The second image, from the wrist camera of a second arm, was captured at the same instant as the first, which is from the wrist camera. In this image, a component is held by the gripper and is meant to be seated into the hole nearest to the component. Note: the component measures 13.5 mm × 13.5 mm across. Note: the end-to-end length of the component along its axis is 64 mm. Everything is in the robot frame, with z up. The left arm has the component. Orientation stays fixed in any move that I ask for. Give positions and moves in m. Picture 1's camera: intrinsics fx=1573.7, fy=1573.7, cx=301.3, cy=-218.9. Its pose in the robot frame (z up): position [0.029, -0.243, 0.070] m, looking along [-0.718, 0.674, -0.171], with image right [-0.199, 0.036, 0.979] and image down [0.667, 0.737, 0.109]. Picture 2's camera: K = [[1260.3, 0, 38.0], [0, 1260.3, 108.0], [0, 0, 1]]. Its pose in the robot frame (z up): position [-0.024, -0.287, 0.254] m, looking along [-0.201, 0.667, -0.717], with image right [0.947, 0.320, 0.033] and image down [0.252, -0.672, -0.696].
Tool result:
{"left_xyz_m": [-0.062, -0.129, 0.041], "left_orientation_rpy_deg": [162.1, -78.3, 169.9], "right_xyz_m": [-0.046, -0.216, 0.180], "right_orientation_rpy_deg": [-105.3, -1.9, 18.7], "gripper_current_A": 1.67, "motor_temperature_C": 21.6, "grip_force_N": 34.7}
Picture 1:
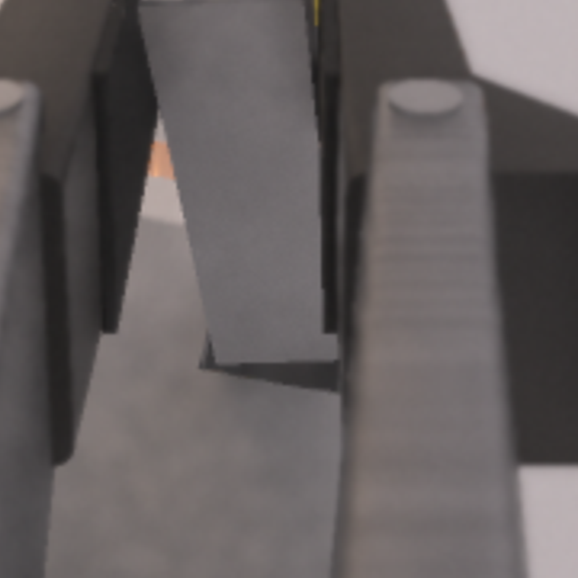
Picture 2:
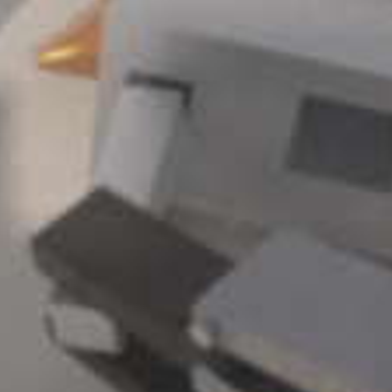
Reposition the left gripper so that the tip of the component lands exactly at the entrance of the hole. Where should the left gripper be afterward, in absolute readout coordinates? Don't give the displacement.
[-0.062, -0.127, 0.041]

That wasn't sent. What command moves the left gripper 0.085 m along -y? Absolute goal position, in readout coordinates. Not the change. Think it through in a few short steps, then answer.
Now at [-0.062, -0.129, 0.041]
Move by [0.000, -0.085, 0.000]
x: -0.062 + 0.000 = -0.062
y: -0.129 - 0.085 = -0.214
z: 0.041 + 0.000 = 0.041
So: [-0.062, -0.214, 0.041]
